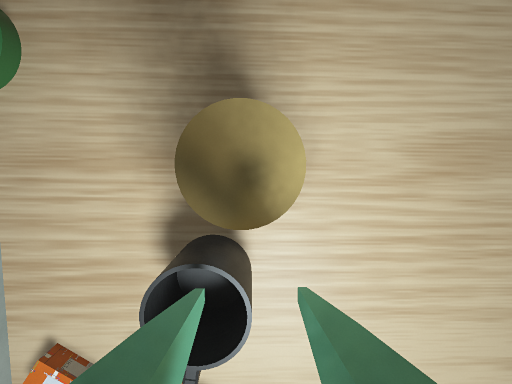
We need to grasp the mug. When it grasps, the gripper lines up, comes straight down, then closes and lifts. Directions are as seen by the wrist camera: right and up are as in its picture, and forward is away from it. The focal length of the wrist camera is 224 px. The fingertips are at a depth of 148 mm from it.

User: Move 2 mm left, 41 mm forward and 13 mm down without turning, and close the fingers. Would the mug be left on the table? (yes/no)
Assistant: no
